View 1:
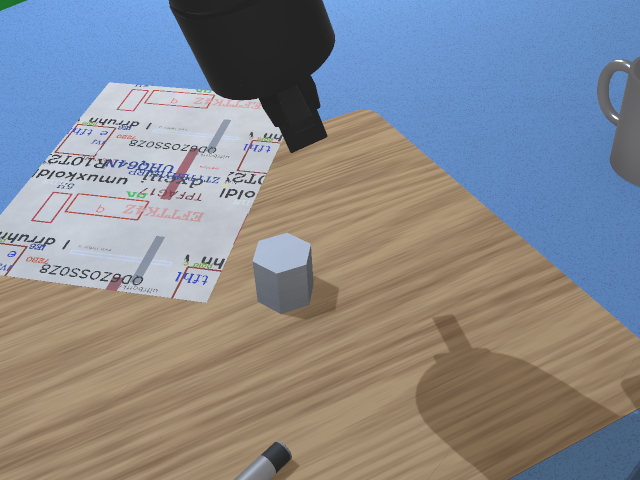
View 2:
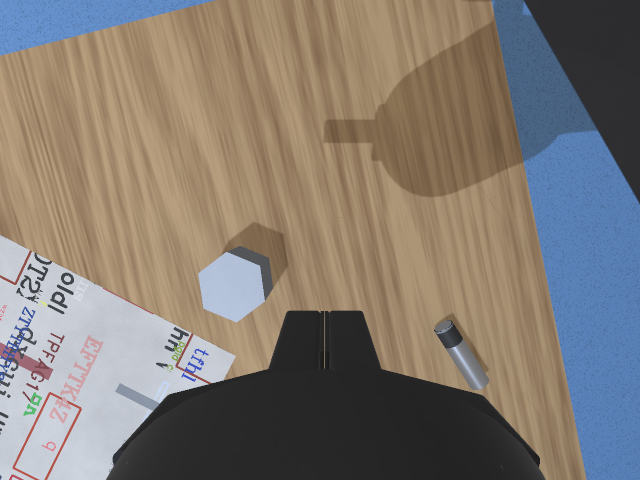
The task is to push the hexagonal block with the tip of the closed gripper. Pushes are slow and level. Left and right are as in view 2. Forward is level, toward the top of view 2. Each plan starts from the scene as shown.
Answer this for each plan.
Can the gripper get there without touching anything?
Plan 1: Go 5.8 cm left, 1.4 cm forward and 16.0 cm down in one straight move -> No.
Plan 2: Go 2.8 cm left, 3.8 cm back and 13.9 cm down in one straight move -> Yes.
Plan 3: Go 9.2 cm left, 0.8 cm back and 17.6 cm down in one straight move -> No.
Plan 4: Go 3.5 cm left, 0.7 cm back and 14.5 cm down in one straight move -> No.
